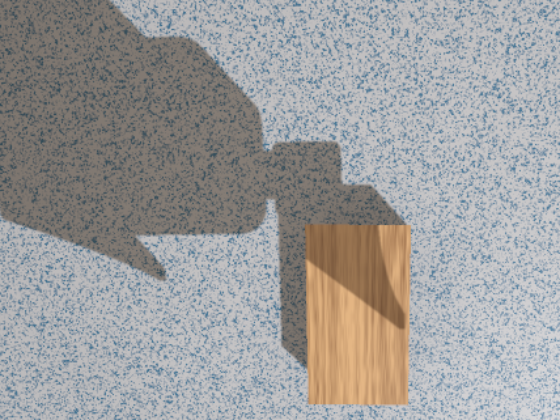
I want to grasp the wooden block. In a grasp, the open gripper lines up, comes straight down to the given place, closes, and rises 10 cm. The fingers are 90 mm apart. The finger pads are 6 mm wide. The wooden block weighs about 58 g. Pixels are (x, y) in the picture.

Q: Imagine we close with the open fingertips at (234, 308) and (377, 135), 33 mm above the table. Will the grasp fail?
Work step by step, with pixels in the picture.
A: Way in: clear.
Between the pads: nothing. They close 3 mm short of it.
Answer: Yes
